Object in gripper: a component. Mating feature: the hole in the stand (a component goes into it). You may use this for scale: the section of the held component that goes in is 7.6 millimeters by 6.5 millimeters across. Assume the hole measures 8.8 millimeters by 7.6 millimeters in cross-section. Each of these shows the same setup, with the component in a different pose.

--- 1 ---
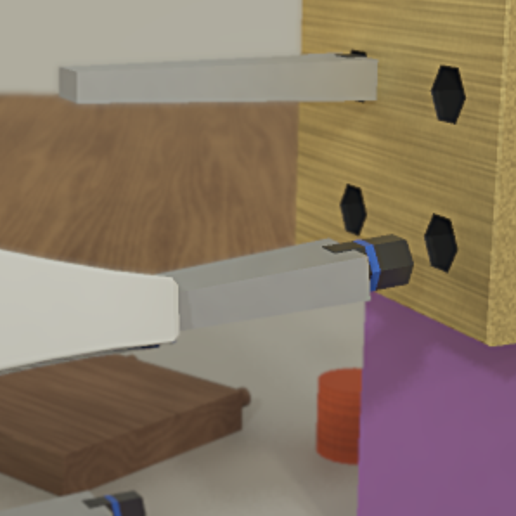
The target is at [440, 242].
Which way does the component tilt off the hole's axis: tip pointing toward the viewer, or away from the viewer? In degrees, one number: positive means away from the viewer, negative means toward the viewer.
-4
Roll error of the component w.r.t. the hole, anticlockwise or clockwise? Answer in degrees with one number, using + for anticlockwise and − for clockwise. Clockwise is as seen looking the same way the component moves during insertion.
1
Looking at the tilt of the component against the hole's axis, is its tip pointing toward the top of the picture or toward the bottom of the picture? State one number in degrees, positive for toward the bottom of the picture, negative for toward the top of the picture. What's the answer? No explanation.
-4
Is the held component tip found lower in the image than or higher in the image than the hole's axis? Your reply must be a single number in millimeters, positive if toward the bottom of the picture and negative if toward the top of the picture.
1.7

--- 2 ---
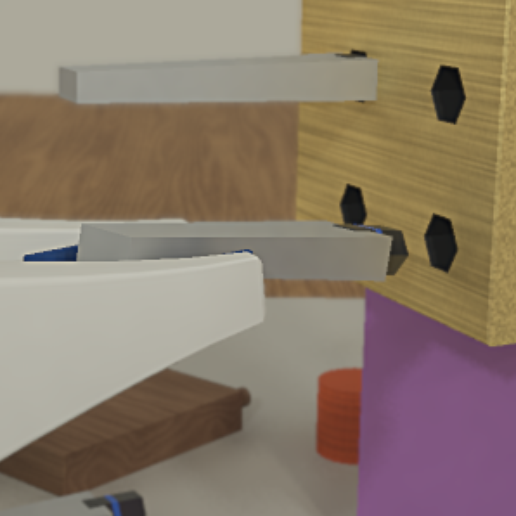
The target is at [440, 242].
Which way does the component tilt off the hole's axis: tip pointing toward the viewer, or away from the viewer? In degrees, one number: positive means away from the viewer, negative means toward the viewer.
24
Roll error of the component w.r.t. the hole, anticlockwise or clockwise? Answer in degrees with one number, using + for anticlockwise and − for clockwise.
0
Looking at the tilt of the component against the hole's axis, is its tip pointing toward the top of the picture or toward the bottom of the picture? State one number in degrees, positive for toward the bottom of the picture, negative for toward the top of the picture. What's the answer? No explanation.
3
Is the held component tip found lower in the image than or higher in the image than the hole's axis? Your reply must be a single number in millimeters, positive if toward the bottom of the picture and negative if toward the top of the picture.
0.4

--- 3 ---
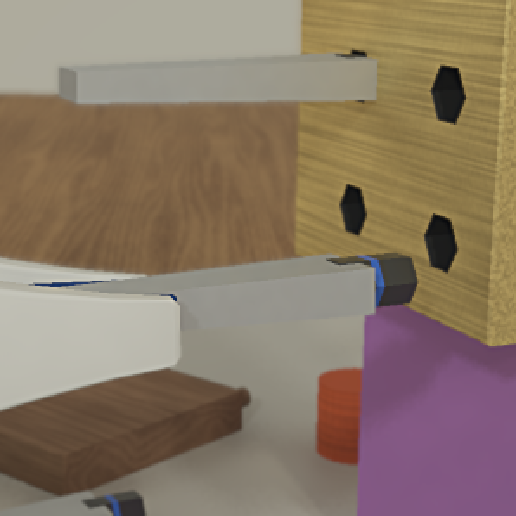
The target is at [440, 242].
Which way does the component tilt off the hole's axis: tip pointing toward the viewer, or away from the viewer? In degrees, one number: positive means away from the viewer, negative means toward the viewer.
0
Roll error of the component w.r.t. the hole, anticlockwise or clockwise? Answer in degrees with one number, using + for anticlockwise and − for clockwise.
3
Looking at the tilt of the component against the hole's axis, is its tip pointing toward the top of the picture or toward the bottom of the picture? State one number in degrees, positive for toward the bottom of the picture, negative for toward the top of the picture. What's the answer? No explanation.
0
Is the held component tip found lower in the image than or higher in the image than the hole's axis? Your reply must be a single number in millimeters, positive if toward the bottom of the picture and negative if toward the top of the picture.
4.3

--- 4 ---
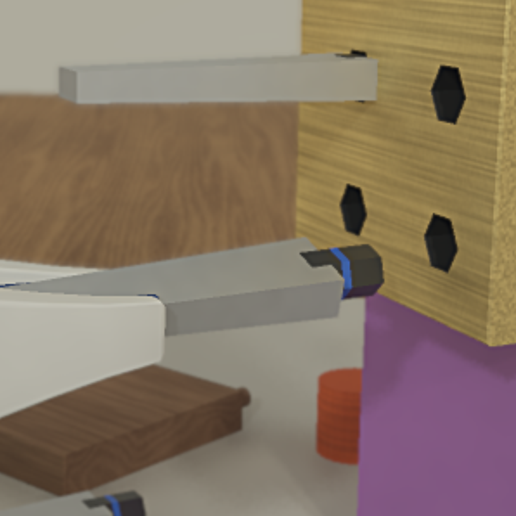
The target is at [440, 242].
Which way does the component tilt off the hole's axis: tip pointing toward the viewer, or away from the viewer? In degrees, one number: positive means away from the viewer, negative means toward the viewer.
0
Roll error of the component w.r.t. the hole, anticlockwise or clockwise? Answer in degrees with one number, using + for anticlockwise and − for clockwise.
-17
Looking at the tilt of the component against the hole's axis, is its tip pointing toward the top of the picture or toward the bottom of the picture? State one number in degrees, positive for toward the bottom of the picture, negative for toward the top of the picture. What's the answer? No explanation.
-2
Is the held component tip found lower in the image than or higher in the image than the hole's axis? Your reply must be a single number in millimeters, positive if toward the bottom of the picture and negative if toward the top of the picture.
2.8

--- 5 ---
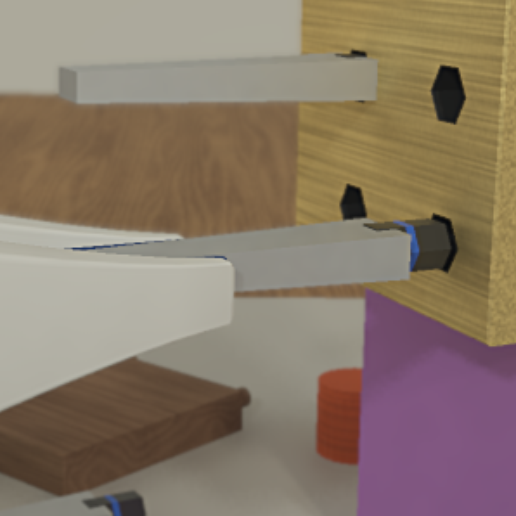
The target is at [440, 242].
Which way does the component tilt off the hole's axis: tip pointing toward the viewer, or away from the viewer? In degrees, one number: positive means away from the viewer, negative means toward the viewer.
0
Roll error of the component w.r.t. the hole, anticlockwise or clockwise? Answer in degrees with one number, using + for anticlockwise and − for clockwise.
0
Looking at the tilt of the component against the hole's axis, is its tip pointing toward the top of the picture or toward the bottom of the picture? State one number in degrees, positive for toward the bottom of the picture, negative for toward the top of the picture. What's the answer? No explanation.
0
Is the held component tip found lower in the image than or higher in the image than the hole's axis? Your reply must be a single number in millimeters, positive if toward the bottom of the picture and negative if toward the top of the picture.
0.0

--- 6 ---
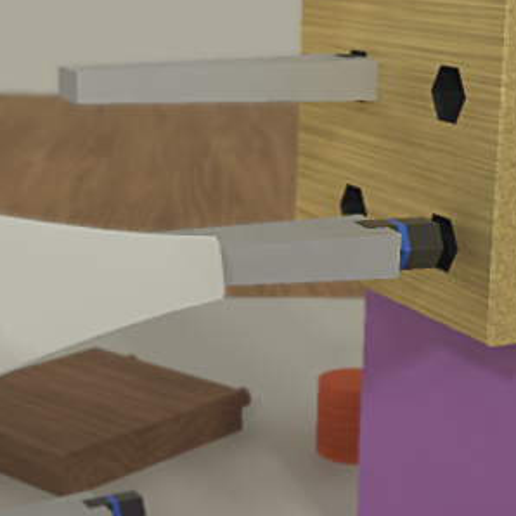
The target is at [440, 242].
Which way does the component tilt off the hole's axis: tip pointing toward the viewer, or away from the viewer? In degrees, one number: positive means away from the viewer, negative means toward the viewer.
-2
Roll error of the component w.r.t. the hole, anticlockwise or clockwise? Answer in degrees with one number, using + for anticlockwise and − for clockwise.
-1
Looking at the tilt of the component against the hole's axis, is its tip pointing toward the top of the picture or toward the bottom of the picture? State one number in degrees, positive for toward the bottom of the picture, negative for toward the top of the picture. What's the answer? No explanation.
1
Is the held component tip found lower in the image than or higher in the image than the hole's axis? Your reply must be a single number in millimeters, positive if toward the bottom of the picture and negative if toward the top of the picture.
-0.2

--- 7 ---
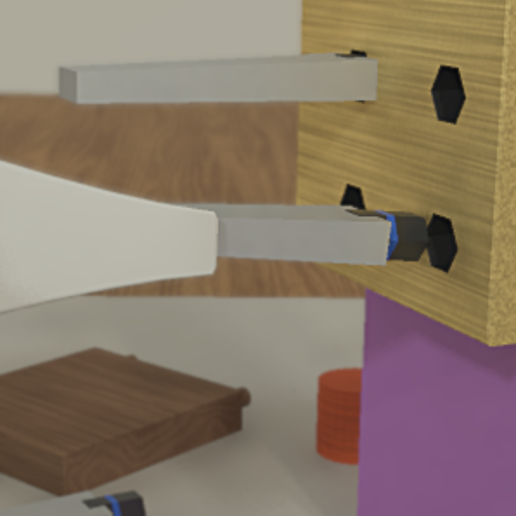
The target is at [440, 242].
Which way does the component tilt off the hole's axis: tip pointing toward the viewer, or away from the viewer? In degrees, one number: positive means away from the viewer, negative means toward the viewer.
1
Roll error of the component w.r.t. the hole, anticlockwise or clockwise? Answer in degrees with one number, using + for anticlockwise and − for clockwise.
0
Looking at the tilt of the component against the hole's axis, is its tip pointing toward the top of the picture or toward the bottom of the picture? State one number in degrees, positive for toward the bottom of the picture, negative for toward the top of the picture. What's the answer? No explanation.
6
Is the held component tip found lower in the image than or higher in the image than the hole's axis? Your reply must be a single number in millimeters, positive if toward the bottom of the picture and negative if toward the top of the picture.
-1.2

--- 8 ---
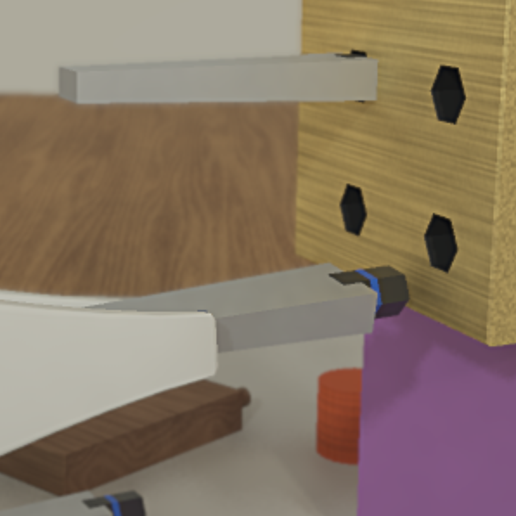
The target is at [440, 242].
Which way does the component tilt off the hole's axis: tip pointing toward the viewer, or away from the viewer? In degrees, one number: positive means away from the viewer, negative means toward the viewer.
7
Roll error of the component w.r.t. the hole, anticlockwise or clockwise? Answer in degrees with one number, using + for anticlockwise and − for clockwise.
-9
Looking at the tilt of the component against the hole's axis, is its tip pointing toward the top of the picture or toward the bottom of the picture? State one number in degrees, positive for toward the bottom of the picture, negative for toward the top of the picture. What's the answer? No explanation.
-2
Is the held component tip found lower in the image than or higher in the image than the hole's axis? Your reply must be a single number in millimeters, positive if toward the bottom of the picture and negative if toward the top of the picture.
6.1
